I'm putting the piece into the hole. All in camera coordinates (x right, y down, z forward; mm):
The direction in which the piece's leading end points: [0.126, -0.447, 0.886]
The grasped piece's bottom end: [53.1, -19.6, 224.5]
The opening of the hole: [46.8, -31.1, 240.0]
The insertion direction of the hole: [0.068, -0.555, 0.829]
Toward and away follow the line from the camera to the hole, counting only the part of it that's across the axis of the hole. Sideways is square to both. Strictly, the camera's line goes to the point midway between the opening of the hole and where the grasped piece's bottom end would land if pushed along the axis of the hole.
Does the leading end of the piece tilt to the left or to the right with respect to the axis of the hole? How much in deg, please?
Right, 1°

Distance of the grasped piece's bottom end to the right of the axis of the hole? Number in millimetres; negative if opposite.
6.9

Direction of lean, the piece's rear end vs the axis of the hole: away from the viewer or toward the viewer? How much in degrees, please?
Toward, 8°

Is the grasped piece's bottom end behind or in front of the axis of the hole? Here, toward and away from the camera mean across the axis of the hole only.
Behind
